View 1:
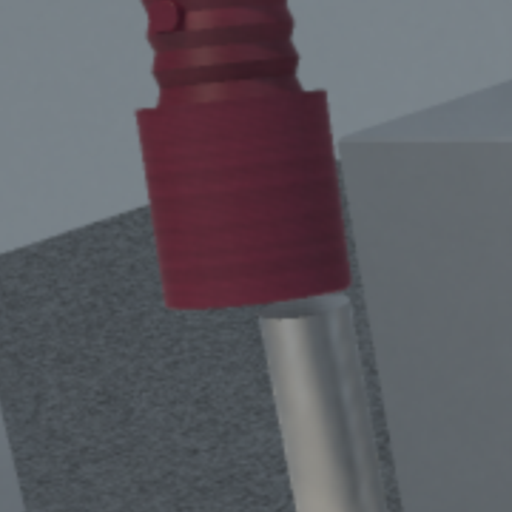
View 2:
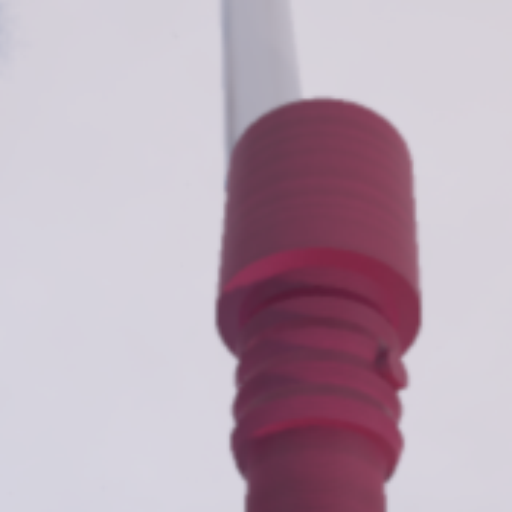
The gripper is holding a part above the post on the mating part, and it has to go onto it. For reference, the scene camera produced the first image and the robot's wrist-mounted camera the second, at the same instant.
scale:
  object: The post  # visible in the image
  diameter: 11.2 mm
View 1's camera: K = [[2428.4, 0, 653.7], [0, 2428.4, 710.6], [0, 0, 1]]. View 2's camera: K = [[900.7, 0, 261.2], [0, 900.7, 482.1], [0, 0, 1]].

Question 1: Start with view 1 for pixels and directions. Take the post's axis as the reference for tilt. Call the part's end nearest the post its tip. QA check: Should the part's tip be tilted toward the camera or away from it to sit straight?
The tip should be tilted 8° away from the camera.
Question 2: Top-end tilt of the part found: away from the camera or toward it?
The top end is tilted 8° away from the camera.
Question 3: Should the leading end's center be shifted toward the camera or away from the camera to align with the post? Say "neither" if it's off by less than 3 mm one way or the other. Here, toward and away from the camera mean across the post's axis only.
Away
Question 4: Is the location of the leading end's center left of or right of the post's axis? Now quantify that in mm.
Left, 5 mm
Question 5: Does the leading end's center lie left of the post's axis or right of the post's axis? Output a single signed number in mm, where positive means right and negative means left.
-5
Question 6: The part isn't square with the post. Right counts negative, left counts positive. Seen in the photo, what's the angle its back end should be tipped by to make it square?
3°
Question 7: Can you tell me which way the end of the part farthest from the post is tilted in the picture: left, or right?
Right
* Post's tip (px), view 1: x=303, y=306
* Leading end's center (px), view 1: x=259, y=297
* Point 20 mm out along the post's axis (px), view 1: x=272, y=140
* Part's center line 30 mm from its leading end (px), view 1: x=221, y=36
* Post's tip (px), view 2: x=268, y=186
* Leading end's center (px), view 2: x=319, y=176
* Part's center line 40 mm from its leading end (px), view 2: x=315, y=458
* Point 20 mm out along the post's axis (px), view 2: x=276, y=292
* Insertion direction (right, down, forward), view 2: [-0.04, -0.79, 0.61]
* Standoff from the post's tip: 3 mm
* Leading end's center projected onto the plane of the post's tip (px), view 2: x=317, y=162
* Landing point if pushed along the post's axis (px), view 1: x=264, y=321
